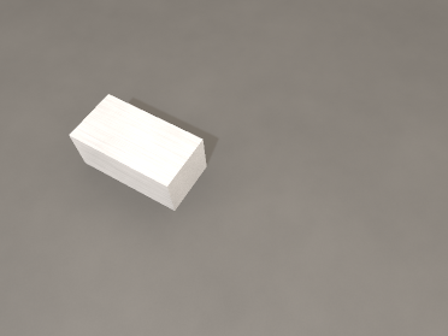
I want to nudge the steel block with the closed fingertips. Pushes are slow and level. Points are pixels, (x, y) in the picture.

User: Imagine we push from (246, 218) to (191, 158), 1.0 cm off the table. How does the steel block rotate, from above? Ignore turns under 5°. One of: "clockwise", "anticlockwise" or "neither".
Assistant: anticlockwise
